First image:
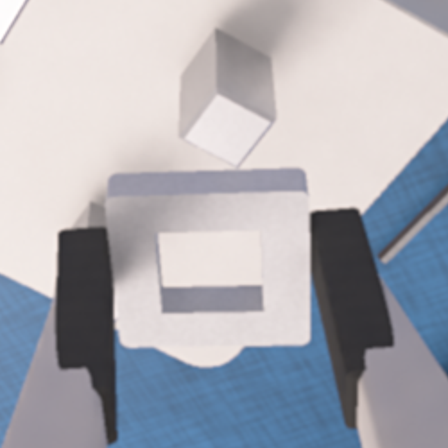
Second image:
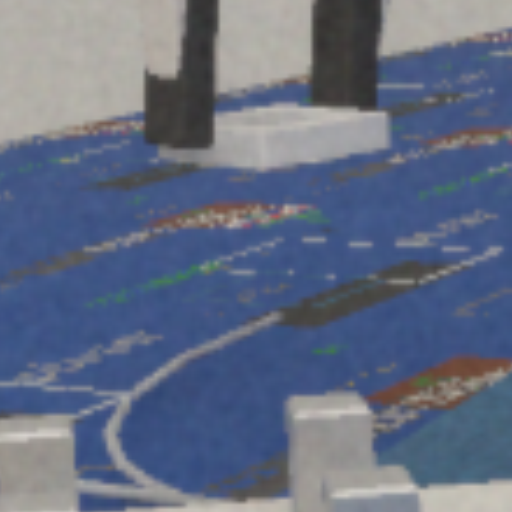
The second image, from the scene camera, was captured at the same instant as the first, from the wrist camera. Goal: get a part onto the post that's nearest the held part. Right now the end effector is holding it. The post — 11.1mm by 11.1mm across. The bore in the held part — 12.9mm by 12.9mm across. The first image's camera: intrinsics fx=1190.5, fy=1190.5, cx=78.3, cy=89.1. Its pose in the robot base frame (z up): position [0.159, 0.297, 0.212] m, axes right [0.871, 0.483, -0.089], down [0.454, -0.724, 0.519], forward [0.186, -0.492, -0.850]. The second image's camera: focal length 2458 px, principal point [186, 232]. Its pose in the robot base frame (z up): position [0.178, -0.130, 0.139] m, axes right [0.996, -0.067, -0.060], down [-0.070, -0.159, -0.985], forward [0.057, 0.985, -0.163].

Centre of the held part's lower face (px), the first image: [210, 246]
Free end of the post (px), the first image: [227, 130]
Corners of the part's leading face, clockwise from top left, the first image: [107, 172], [306, 165], [306, 317], [123, 320]
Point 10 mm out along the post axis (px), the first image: [228, 167]
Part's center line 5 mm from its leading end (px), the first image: [210, 272]
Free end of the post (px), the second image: [327, 402]
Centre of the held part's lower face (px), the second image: [273, 154]
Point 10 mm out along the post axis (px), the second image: [324, 334]
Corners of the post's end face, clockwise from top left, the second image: [290, 397], [356, 392], [365, 407], [298, 412]
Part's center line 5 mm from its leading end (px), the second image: [271, 119]
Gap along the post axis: 36.0 mm
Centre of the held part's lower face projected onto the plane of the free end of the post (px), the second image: [286, 399]
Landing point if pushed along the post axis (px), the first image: [208, 98]
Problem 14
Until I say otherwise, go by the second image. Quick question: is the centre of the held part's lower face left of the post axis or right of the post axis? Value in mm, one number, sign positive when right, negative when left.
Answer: -5.9
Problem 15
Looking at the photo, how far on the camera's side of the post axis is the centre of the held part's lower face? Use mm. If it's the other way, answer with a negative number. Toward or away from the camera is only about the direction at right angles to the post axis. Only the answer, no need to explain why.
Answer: -2.9
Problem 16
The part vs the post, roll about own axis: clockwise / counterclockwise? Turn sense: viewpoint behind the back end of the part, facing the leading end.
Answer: Counterclockwise
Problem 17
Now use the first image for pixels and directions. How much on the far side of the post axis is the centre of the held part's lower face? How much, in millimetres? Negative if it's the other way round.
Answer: -6.0
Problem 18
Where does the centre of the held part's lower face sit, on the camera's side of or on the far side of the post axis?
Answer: Camera's side
